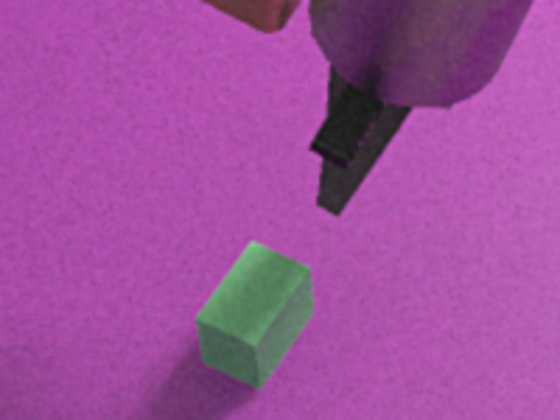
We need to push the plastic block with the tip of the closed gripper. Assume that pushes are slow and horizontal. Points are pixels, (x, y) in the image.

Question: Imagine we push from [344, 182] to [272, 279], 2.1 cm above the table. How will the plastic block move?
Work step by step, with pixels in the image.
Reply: In the image, it goes mostly down.
The center of mass is at [256, 315]. Projected to the push's height, it's at [254, 303].
The push's line passes through the center of mass.
Pushing down, through the center of mass, slides it with almost no turn.
Answer: It slides along with almost no turn.
